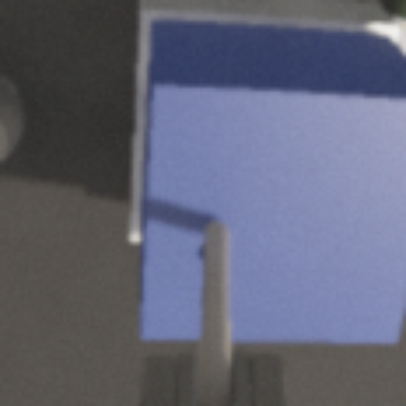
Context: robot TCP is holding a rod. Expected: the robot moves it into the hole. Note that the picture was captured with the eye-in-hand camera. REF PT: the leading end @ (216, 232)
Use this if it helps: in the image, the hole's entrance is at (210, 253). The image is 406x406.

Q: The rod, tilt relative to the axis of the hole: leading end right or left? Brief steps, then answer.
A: Leading end at (216, 232)
50 mm back along its center line: (214, 373)
If it were straight, that would be at (242, 393)
The difference has a component of 24.2 px left
At about 6.67 px/mm, that's 24.2 / 6.67 = 3.6 mm
Its tail end leans asin(3.6 / 50) = 4° that way, so its leading end points right
=> Right

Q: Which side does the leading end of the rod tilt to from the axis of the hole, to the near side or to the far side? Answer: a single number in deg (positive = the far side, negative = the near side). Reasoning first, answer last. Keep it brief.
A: If it were straight, the rod would be seen about 29° from end-on
It's seen about 25° from end-on
Its tail end leans 29 - 25 = 4° to the near side, so its leading end points to the far side
=> 4

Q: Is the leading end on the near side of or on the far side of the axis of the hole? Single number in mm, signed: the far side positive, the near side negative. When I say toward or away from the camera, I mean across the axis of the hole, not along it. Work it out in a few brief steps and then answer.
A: Leading end at (216, 232), hole at (210, 253)
Gap along the axis ≈ 2.4 mm
Pushed straight in, it lands at (215, 226)
Its miss has a component of 26.3 px to the near side
Scale that way ≈ 4.34 px/mm
Offset = 26.3 / 4.34 = 6.1 mm
=> -6.1

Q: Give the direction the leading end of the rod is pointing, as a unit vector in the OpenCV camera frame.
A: [0.00, -0.45, 0.89]

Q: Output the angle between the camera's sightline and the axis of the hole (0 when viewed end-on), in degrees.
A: 31
